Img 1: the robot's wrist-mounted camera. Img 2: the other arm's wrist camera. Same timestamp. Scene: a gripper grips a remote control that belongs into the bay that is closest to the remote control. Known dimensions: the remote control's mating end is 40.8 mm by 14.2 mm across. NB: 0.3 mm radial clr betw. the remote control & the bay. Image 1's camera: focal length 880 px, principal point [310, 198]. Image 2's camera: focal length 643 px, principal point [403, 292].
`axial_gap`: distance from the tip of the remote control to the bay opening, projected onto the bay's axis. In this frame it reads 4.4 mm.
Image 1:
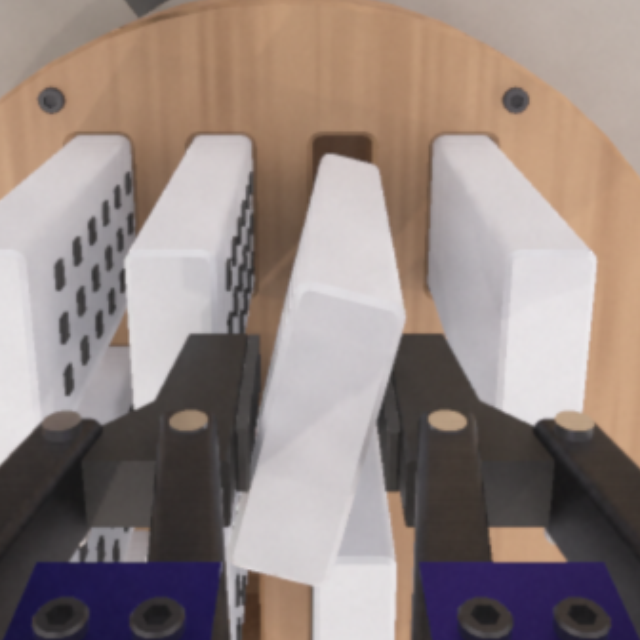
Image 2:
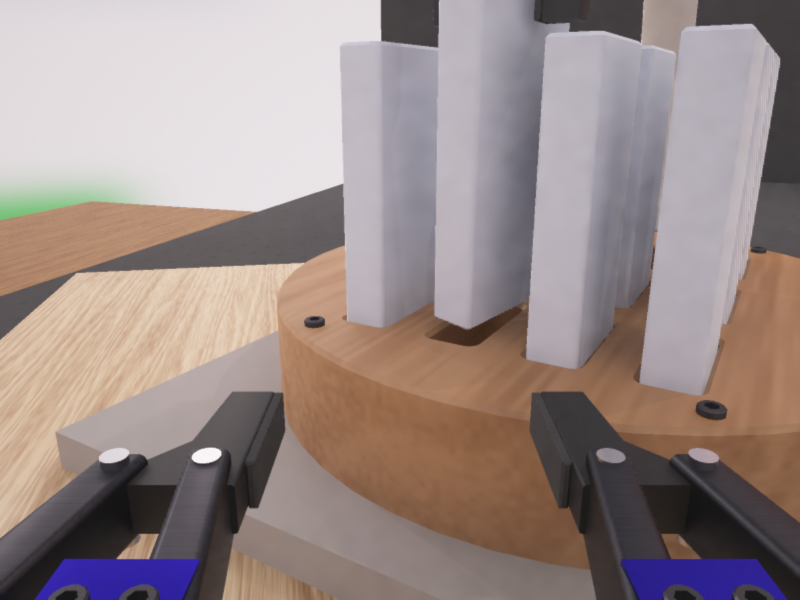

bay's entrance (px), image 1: [341, 218]
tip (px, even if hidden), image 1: [331, 238]
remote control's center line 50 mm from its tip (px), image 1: [325, 303]
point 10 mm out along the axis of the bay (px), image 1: [343, 231]
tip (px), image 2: [492, 304]
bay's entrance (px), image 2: [478, 319]
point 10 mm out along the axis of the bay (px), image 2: [479, 288]
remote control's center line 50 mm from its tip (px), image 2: [501, 141]
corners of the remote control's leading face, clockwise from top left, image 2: [435, 317], [513, 282], [544, 292], [467, 330]
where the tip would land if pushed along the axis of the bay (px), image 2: [491, 317]
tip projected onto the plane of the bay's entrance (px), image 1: [330, 232]

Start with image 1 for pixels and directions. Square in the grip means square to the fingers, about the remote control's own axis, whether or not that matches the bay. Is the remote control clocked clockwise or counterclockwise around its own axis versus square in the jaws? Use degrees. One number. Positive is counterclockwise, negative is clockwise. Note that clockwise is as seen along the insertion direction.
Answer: -14

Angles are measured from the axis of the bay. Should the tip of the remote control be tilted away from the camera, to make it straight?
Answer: No

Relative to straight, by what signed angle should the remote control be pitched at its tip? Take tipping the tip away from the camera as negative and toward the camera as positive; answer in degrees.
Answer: +5°

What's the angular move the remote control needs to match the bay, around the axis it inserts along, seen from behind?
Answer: 14 degrees counterclockwise

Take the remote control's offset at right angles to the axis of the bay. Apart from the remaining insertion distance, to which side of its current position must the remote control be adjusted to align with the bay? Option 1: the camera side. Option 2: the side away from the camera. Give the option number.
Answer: 1

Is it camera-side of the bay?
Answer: No.

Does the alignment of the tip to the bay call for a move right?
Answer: yes

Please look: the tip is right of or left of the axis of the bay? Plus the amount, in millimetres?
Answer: left, 3.1 mm

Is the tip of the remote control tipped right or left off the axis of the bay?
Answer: right

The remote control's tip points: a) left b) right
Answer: b
